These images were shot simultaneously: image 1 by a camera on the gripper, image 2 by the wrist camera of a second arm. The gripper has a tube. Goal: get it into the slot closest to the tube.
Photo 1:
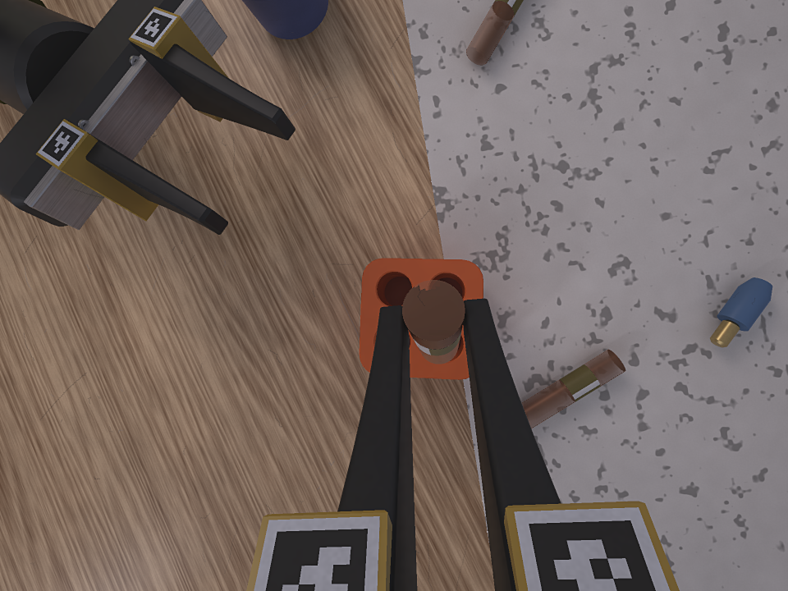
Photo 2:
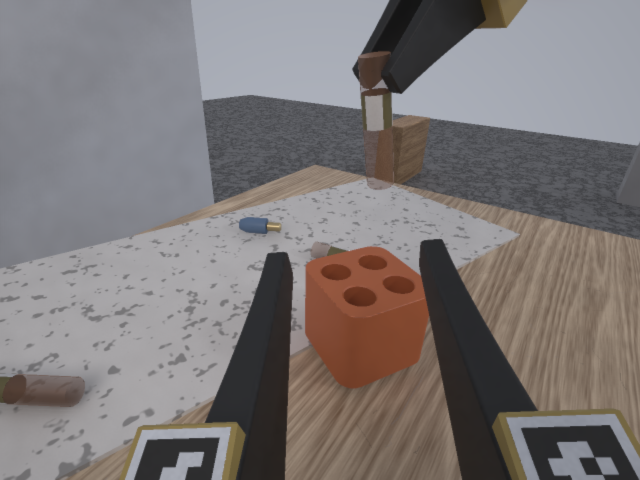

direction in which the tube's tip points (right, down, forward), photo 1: [0.12, 0.23, 0.96]
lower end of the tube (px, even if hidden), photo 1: (438, 344)
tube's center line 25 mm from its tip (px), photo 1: (437, 334)
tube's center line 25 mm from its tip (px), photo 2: (378, 138)
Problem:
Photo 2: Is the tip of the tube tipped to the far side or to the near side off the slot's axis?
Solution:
far side
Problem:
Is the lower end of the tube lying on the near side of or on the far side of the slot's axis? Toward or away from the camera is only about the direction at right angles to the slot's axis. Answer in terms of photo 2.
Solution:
near side
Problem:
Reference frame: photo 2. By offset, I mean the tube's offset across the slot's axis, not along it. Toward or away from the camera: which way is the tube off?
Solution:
Toward the camera
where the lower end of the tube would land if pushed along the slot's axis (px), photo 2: (371, 264)
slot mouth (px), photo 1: (445, 343)
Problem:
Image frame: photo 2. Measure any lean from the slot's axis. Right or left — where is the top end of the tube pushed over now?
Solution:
It is pushed over to the left.
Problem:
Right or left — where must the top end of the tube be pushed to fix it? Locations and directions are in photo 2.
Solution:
It must be pushed to the right.
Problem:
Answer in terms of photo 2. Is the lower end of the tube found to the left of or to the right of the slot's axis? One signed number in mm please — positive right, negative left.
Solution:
-0.6
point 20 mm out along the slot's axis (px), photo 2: (376, 232)
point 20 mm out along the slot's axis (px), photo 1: (445, 346)
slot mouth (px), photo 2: (372, 261)
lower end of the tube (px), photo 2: (380, 184)
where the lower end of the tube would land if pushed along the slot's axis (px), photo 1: (439, 337)
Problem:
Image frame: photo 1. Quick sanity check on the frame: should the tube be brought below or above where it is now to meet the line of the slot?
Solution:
Below
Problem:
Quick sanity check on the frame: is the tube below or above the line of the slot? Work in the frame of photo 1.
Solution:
Above
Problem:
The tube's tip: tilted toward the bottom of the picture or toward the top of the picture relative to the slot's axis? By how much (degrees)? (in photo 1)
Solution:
11° down
